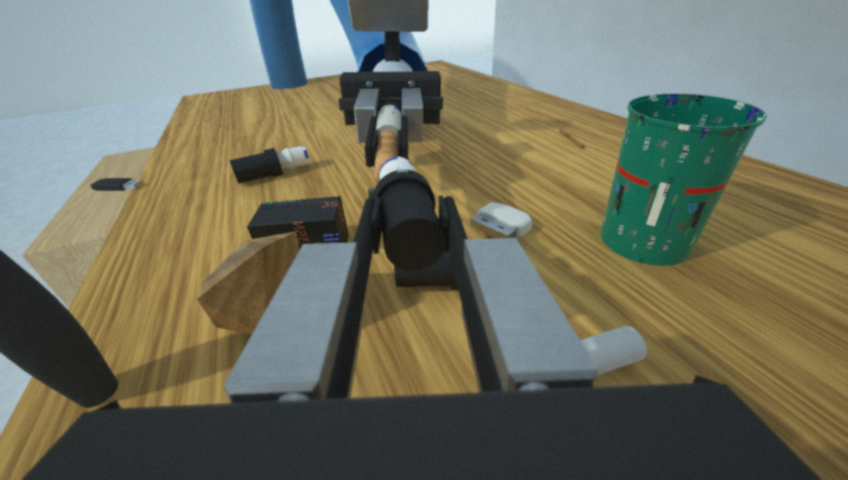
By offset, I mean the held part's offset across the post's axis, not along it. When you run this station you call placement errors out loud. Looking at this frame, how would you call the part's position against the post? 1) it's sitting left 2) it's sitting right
2
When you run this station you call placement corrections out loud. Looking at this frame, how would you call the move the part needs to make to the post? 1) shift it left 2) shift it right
1
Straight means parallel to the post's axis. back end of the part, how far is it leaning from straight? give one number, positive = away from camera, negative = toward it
-5°
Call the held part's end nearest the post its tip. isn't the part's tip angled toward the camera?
no
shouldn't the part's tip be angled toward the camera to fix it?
yes
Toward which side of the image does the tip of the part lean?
Left
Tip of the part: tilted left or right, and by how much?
Left by 6°
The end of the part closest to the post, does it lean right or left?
It leans left.
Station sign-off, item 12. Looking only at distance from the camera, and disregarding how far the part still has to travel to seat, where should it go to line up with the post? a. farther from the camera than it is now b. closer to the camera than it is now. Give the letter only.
a
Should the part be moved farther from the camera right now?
Yes
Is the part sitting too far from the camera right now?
No
